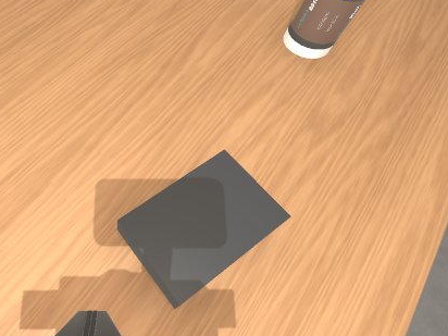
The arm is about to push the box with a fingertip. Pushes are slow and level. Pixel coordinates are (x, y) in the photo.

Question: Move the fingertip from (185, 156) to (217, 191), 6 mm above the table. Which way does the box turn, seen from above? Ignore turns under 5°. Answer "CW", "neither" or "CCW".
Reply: CW
